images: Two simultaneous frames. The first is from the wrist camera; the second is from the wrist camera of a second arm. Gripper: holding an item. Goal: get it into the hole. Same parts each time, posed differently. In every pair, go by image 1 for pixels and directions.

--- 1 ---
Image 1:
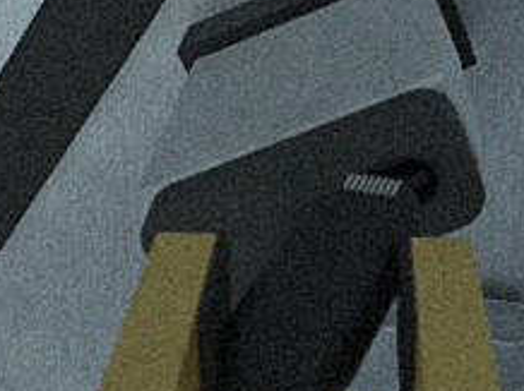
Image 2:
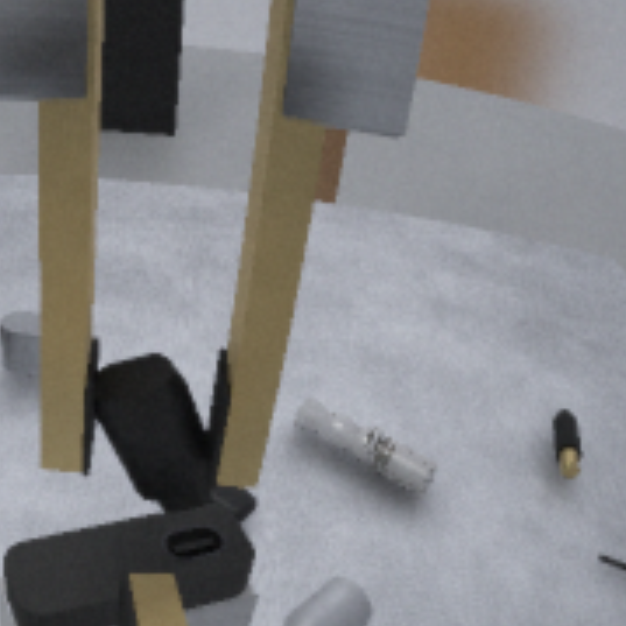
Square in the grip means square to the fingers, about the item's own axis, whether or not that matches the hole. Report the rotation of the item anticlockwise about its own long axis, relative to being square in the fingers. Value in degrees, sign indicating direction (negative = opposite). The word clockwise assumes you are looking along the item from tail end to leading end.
+7

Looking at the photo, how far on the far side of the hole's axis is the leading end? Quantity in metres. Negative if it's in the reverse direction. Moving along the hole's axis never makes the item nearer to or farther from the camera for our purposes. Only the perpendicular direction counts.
-0.0036

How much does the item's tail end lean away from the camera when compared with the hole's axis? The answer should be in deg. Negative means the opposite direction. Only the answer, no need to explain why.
+13

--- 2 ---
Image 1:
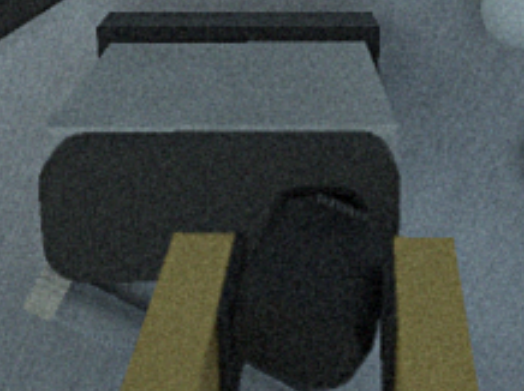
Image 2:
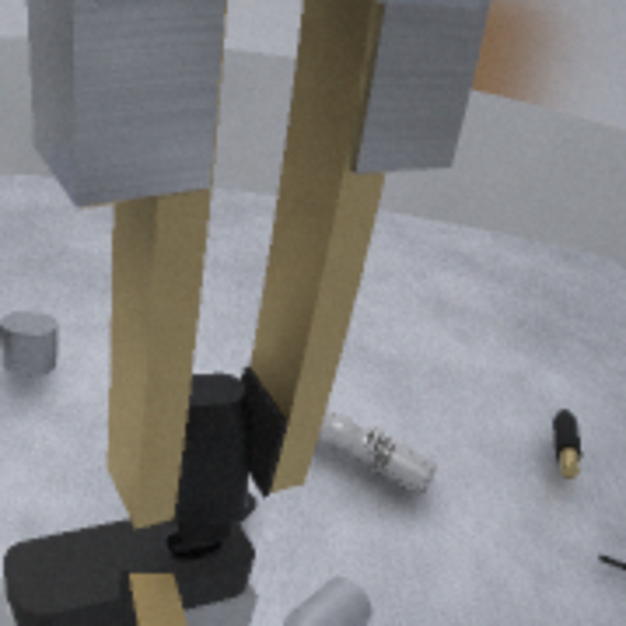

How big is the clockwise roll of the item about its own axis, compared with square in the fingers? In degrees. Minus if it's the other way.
+22
